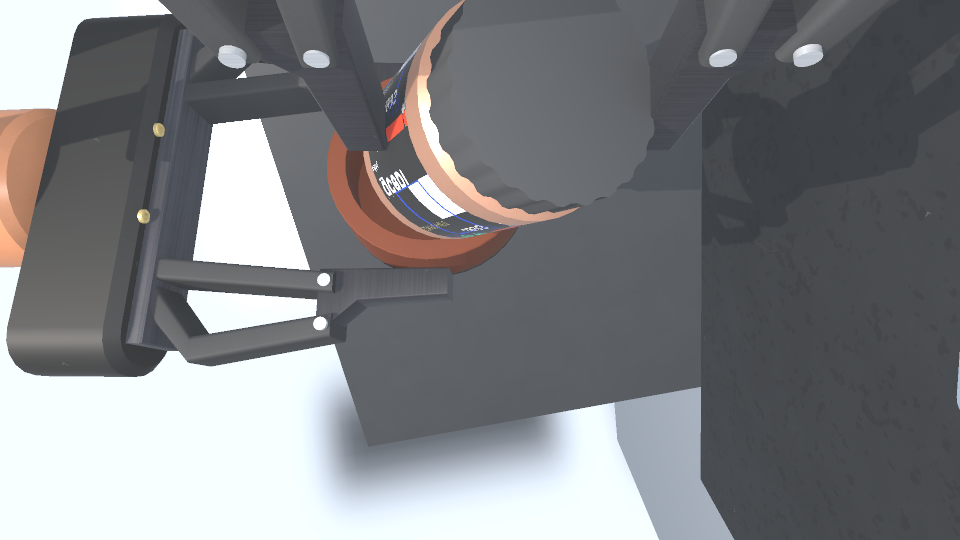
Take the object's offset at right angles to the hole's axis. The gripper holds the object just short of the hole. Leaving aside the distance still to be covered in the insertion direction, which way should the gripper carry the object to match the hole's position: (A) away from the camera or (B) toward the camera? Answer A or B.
A

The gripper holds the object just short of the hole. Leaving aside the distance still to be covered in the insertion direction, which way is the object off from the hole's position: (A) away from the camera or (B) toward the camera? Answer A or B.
B

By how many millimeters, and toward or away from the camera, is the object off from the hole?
6.9 mm toward the camera.

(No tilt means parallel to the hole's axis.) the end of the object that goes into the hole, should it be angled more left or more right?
right

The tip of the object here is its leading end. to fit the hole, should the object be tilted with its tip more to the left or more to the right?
right

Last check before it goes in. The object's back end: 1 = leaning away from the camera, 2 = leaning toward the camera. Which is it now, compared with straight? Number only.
2

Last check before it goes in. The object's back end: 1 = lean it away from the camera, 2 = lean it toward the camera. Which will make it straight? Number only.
1

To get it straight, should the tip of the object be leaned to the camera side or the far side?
Lean it 17° to the camera side.

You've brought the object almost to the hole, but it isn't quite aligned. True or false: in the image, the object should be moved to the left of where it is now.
True
